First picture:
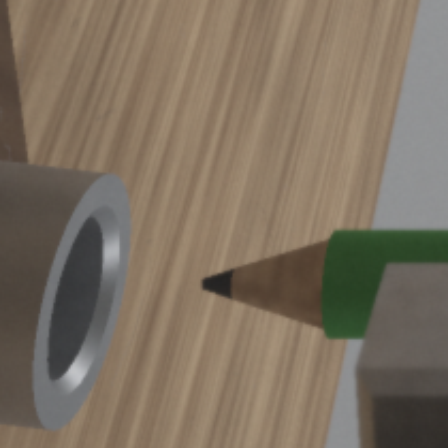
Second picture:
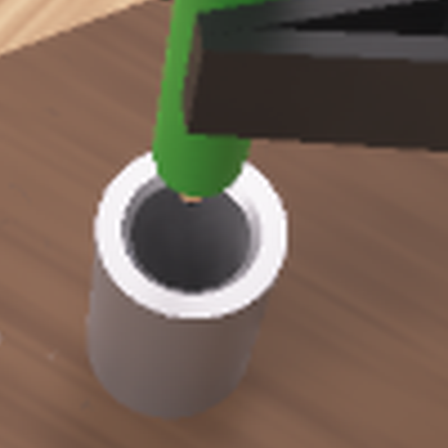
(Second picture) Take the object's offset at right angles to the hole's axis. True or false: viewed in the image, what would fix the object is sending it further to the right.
True

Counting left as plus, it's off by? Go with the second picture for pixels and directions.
1 mm

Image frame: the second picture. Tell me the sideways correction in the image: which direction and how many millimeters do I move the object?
Right, 1 mm

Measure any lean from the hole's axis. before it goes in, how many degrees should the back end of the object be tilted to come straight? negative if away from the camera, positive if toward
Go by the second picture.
-7°

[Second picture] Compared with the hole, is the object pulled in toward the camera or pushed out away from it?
Pulled in

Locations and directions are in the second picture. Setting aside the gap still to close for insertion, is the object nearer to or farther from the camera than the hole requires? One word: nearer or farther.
nearer
